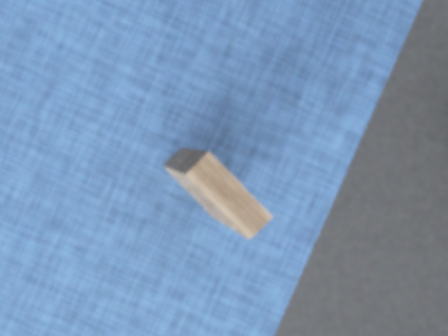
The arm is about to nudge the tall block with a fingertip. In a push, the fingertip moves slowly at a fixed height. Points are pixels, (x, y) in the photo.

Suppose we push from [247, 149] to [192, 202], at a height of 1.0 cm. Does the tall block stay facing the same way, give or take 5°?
No.
